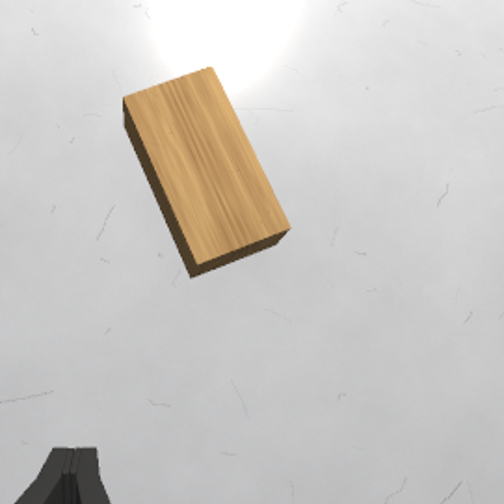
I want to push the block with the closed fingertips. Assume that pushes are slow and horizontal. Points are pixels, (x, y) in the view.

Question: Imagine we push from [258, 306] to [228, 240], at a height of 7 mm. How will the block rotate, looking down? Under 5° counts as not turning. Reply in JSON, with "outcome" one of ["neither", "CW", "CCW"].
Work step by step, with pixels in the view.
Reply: In the view, it goes mostly up.
The center of mass is at [201, 172]. Projected to the push's height, it's at [199, 177].
The push's line passes through the center of mass.
Pushing up, through the center of mass, slides it with almost no turn.
Answer: {"outcome": "neither"}
